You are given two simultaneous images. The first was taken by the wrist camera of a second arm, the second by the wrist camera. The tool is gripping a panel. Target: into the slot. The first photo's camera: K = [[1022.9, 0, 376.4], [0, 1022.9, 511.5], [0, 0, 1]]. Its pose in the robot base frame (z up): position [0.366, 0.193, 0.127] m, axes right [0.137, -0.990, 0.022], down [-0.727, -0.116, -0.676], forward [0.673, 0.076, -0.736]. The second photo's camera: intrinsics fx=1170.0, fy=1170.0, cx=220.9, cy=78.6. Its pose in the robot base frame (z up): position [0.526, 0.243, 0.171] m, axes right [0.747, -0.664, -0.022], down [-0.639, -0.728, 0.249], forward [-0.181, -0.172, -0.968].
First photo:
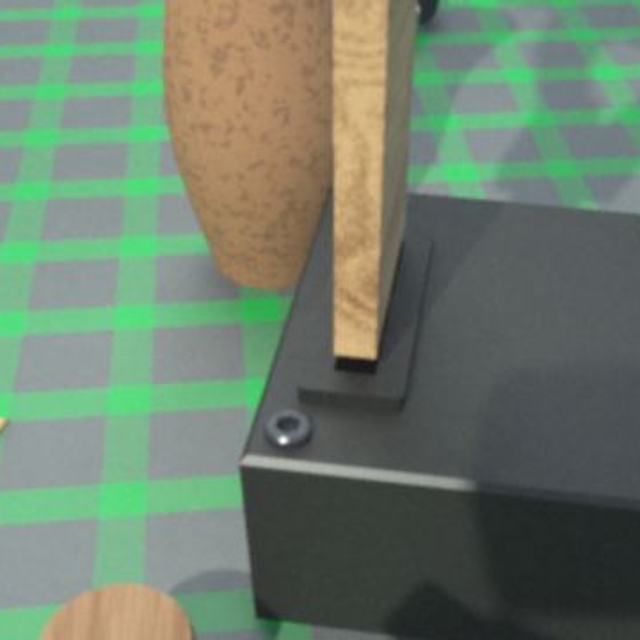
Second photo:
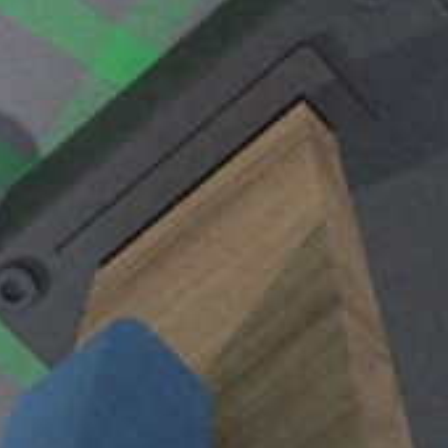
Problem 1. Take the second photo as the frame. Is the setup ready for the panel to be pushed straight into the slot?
Yes. It's lined up and straight, so guide it straight in.
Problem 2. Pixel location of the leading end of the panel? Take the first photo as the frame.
[371, 286]
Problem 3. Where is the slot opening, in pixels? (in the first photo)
[371, 301]
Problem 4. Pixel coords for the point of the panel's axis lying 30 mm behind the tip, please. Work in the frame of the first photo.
[378, 83]
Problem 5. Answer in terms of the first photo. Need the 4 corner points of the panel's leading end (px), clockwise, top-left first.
[369, 223], [404, 227], [375, 359], [334, 355]
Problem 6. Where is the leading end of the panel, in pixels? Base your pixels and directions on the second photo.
[212, 205]
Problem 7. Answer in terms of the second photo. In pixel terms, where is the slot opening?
[213, 197]
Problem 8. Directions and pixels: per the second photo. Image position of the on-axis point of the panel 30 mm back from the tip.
[205, 318]
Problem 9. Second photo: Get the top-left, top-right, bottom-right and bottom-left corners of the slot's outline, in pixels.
[97, 263], [302, 92], [334, 128], [129, 297]
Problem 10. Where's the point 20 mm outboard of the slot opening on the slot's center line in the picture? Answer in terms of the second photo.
[208, 263]
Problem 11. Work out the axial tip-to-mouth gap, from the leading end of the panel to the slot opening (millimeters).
2.6 mm
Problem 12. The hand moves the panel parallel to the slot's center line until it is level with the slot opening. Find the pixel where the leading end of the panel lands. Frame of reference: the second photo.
[213, 197]
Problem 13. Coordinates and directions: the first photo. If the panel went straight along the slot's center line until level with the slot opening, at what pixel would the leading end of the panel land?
[371, 301]
